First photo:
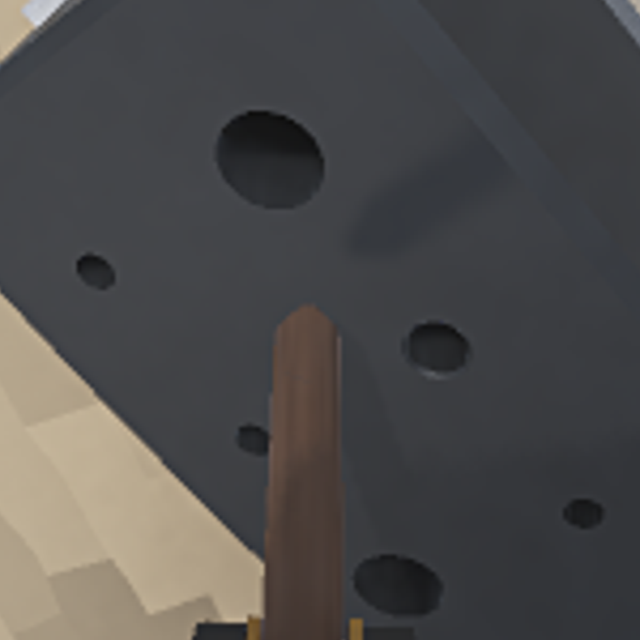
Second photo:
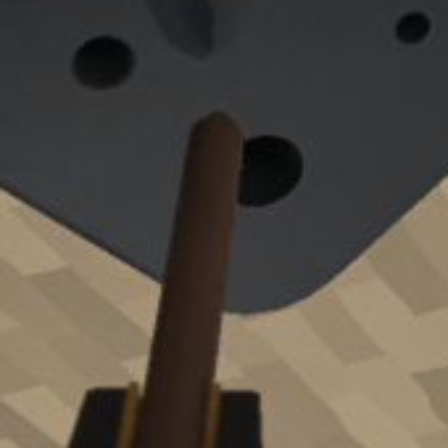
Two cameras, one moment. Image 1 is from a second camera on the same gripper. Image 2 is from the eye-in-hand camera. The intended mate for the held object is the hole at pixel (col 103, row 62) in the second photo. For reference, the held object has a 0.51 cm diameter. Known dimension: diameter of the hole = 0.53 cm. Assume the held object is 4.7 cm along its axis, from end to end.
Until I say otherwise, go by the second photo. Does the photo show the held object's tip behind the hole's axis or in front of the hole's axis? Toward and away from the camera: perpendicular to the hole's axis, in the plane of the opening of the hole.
behind
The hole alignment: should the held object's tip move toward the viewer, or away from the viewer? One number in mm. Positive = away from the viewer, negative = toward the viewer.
-7
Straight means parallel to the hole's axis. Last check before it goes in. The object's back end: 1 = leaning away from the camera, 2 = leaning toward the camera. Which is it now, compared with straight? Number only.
2
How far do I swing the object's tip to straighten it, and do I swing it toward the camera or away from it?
4°, toward the camera
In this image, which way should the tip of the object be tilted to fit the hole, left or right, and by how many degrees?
Left, 15 degrees
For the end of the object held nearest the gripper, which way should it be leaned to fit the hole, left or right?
right
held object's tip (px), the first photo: [307, 314]
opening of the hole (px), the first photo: [437, 350]
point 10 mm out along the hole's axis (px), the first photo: [409, 429]
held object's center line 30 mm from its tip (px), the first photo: [302, 614]
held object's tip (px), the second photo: [219, 119]
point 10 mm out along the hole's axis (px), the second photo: [117, 124]
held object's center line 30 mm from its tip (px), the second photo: [184, 350]
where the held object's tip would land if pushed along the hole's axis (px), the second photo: [209, 92]
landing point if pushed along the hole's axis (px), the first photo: [323, 281]
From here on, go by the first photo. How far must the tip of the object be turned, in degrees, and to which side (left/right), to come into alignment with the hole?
16 degrees, right
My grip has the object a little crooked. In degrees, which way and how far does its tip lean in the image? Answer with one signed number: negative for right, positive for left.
16°
